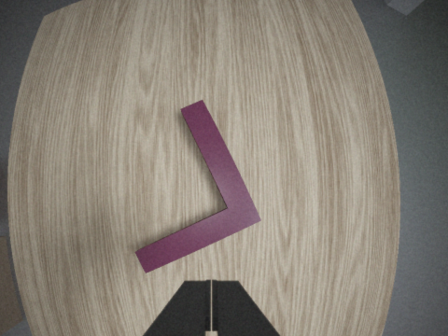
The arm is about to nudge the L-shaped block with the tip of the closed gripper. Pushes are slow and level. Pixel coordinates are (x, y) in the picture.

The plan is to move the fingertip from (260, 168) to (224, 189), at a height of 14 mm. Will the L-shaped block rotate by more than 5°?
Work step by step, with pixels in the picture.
In the picture, it goes mostly left.
The center of mass is at (205, 197).
The push's line passes through the center of mass.
Pushing left, through the center of mass, slides it with almost no turn.
Answer: No
